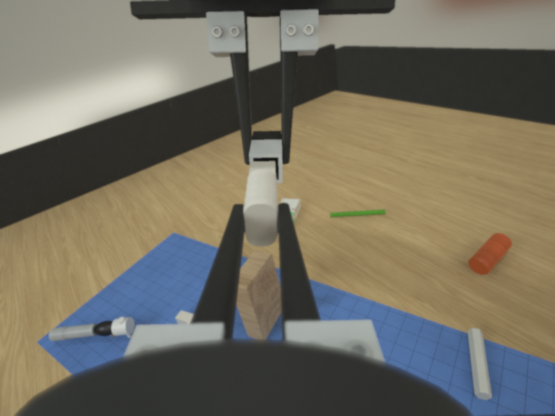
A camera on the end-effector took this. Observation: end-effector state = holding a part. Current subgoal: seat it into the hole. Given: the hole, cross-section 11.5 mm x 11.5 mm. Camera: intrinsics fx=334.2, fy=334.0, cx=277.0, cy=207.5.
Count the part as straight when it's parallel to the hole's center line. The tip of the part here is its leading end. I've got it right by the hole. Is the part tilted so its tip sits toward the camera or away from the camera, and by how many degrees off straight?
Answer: Tip away from the camera, 2.1°
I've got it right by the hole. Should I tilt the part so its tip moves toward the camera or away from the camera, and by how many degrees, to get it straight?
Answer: Tip toward the camera, 2.1°
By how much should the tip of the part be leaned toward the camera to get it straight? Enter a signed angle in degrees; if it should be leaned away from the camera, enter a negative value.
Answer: 2.1°
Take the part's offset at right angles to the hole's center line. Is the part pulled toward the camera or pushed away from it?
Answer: pulled
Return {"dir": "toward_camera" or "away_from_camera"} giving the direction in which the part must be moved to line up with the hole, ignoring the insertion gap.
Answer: {"dir": "away_from_camera"}
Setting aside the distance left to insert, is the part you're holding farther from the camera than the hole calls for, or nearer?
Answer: Nearer
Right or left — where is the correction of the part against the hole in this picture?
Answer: Right
